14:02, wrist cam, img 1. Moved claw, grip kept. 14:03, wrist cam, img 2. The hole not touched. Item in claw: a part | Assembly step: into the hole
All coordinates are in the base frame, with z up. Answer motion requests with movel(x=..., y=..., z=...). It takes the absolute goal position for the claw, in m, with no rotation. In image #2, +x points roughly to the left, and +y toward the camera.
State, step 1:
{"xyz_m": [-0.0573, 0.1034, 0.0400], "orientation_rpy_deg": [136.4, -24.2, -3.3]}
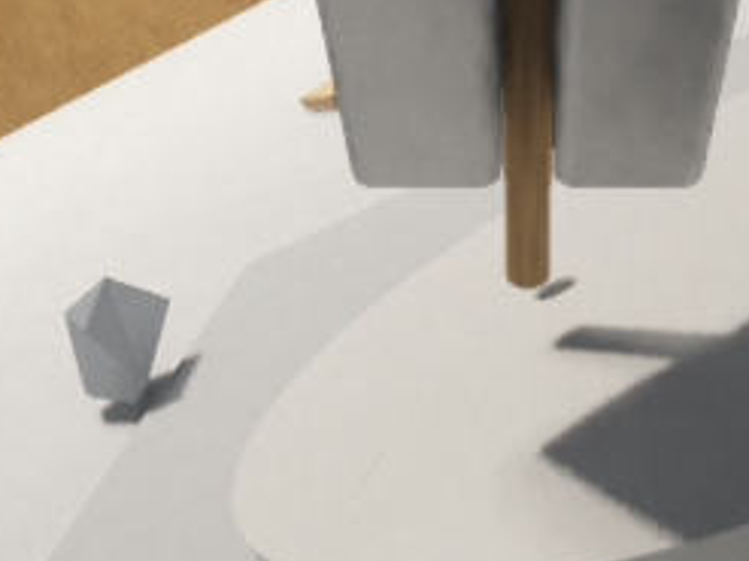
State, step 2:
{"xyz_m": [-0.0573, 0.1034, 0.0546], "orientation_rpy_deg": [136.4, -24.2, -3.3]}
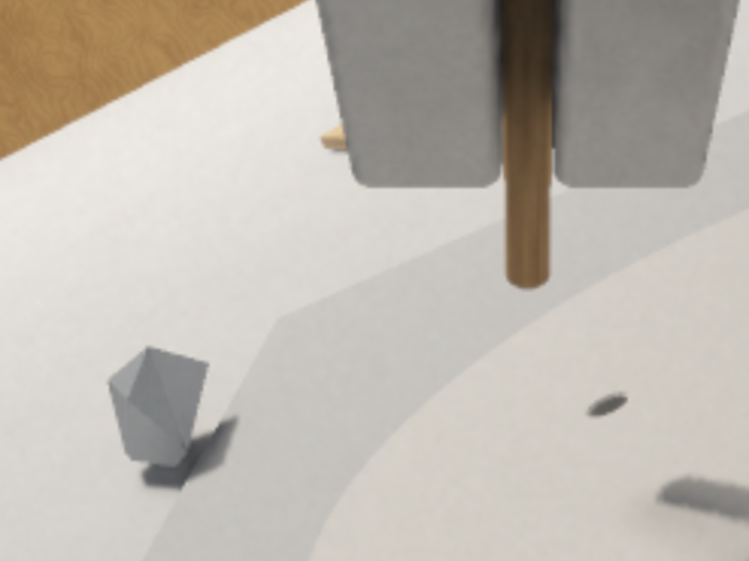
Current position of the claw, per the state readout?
[-0.0573, 0.1034, 0.0546]

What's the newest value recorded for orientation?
[136.4, -24.2, -3.3]
